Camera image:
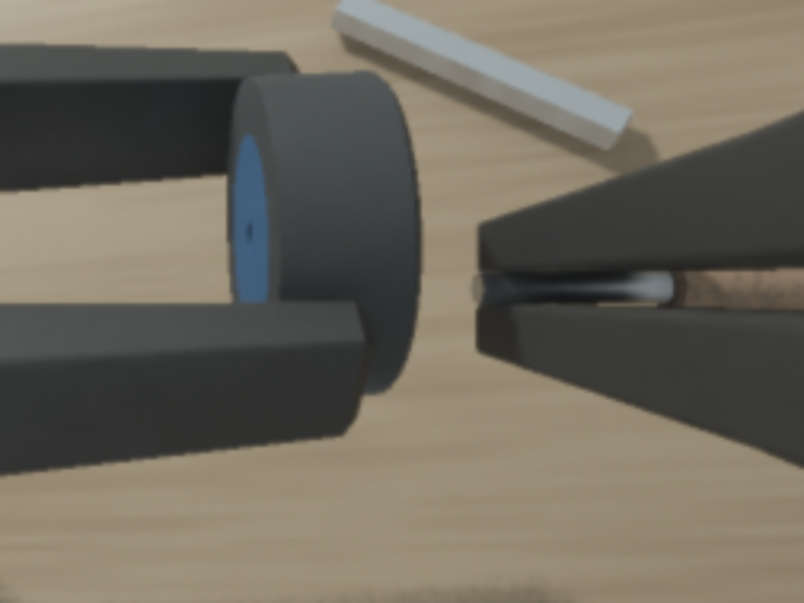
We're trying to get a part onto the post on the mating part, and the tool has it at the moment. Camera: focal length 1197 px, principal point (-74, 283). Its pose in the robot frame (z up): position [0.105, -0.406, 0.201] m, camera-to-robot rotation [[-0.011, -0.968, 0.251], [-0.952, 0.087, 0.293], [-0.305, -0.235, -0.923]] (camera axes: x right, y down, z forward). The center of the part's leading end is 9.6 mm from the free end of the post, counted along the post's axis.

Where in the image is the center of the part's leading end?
(375, 233)
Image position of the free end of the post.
(476, 289)
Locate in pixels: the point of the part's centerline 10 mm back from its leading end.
(282, 236)
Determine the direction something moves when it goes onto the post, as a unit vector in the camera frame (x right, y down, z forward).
[1.00, -0.01, -0.08]
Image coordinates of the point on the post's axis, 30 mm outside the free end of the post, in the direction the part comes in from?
(193, 292)
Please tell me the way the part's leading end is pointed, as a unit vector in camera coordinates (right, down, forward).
[0.99, -0.04, -0.11]
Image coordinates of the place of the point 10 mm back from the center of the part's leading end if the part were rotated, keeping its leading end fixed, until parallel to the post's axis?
(283, 234)
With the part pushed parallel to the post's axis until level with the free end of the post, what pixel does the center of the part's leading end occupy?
(464, 232)
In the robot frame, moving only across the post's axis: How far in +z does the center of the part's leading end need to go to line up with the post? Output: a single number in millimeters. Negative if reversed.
+1.6
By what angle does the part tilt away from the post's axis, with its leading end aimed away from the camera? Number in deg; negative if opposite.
-1
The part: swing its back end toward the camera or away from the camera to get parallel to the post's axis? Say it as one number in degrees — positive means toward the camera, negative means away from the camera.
+1
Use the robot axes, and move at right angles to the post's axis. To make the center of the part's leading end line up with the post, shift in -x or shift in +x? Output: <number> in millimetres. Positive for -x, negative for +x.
+6.9
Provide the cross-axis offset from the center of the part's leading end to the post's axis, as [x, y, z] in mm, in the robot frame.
[-6.9, -0.2, 1.6]
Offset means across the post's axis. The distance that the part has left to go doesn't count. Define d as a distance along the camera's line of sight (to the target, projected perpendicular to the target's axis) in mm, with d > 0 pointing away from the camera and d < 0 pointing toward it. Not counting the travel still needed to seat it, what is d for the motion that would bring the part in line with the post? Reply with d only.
-3.4
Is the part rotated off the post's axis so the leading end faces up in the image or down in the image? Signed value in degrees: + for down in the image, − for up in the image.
-1
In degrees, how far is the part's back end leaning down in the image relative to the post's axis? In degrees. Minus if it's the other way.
+1
